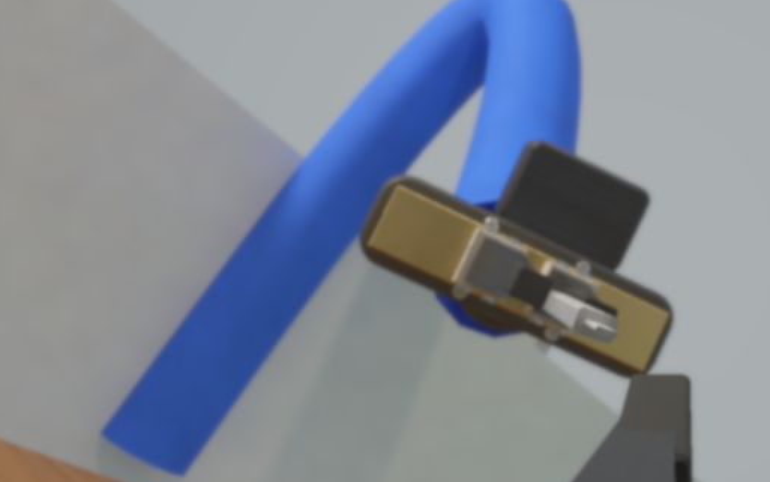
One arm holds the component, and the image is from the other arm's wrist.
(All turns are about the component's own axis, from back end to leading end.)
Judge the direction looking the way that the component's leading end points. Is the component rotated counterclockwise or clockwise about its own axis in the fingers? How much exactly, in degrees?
Clockwise, 5°
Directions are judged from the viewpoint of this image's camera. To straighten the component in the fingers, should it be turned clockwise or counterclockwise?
Clockwise
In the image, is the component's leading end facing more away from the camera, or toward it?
Toward
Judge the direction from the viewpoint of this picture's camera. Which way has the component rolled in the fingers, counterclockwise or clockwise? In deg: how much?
Counterclockwise, 5°
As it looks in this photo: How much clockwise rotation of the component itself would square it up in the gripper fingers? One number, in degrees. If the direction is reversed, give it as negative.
5
